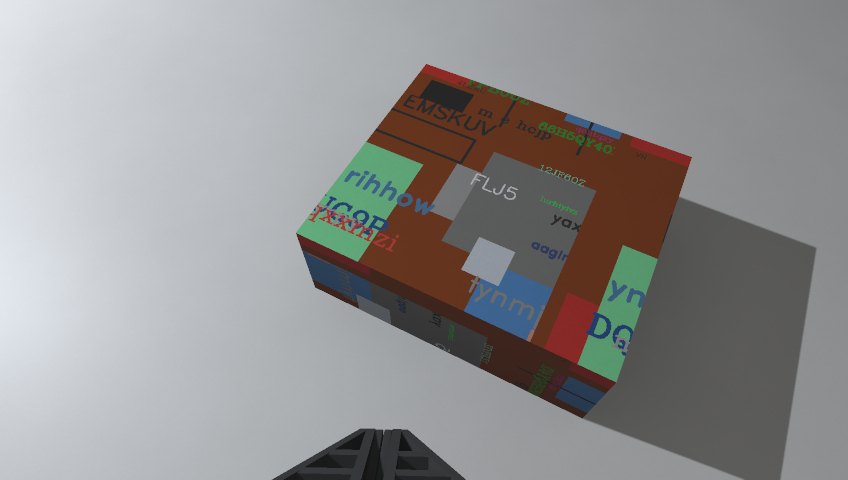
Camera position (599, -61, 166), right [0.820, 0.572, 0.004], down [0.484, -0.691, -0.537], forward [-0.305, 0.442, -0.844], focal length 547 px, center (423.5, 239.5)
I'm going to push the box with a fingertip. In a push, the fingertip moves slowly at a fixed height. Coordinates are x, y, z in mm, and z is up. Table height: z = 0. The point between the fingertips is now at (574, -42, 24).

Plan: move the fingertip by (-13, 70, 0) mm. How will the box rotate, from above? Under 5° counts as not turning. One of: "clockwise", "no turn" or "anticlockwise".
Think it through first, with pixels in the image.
The push goes from (383, 448) to (485, 230).
In the image, it goes mostly up.
The center of mass is at (496, 224). Projected to the push's height, it's at (499, 211).
The push's line passes through the center of mass.
Pushing up, through the center of mass, slides it with almost no turn.
Answer: no turn
